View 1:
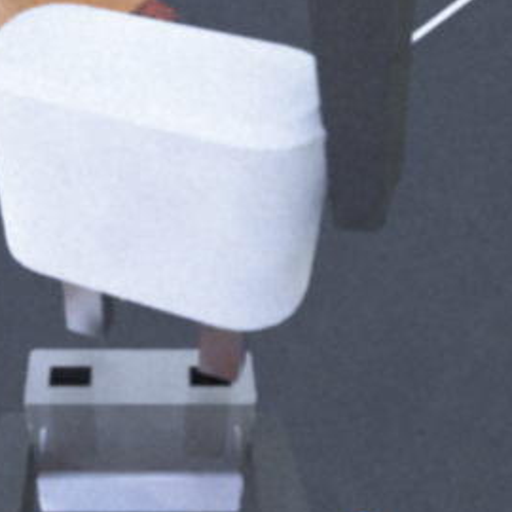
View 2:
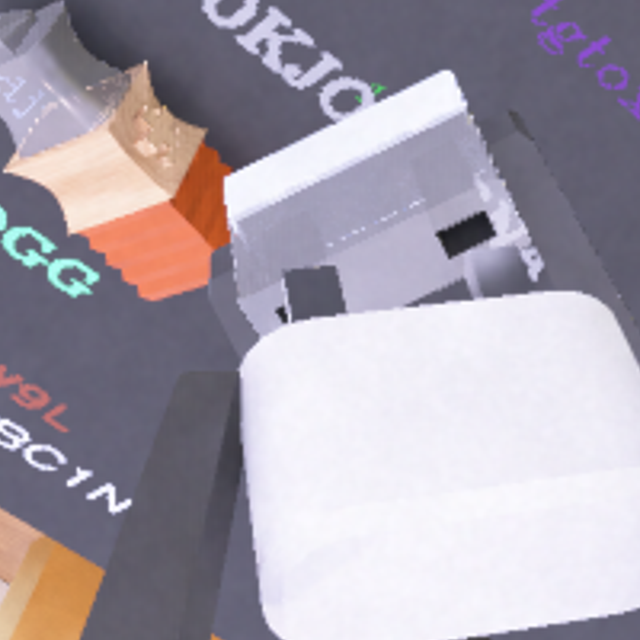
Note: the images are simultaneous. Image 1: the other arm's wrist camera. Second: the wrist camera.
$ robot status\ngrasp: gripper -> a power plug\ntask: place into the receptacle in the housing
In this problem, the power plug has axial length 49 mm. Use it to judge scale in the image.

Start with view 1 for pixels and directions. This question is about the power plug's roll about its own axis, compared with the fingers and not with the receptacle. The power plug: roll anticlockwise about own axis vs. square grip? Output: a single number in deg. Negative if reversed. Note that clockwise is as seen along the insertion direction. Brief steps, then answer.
Across its tip, its midline runs from (73, 322) to (241, 375)
Square in the fingers, that would run from (73, 322) to (241, 375)
So it's rolled about 0°
Answer: 0
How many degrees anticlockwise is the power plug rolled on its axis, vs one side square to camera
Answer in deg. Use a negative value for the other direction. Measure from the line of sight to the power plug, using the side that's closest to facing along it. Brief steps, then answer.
Across its tip, its midline runs from (73, 322) to (241, 375)
Square to the camera, that would run from (64, 348) to (245, 348)
So it's rolled about 23° clockwise
Answer: -23
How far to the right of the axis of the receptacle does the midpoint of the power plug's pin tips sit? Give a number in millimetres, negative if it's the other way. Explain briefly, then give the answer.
Tip at (154, 348), receptacle at (140, 376)
Gap along the axis ≈ 3.9 mm
Pushed straight in, it lands at (154, 365)
Its miss has a component of 14.2 px to the right
Scale that way ≈ 6.32 px/mm
Offset = 14.2 / 6.32 = 2.2 mm
Answer: 2.2
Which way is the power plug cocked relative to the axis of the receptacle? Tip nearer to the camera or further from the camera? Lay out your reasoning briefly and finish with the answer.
If it were straight, the power plug would be seen about 43° from end-on
It's seen about 41° from end-on
Its tail end leans 43 - 41 = 2° nearer to the camera, so its tip points further from the camera
Answer: Further
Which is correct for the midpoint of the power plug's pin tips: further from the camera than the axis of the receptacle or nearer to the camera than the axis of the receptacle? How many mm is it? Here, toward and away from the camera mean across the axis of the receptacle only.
Further, 2.4 mm
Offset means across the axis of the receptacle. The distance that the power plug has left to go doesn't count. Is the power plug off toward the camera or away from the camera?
away from the camera
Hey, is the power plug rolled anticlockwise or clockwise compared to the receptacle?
Clockwise
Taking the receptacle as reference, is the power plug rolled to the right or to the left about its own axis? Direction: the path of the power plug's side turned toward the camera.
Left
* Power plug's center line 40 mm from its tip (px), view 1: (155, 128)
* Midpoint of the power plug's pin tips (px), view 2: (400, 268)
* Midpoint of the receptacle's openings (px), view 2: (386, 272)
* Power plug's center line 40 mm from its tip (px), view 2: (471, 506)
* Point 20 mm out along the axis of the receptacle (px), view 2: (415, 371)
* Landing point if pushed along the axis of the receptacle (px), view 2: (395, 251)
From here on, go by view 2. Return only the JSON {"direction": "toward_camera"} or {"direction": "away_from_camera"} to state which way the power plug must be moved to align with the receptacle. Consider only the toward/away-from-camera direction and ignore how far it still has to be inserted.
{"direction": "away_from_camera"}
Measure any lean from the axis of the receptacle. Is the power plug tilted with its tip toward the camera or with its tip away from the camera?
It's tilted 2° with its tip toward the camera.
